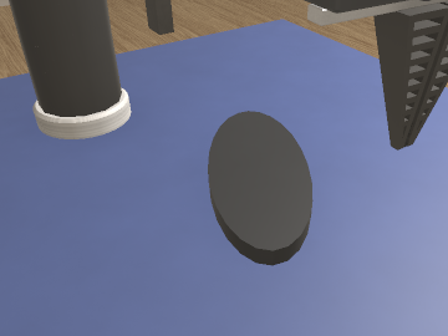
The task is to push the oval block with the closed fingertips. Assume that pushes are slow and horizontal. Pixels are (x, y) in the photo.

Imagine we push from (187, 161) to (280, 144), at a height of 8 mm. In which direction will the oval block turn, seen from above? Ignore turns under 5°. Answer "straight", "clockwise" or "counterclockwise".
clockwise

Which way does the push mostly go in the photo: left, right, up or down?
right
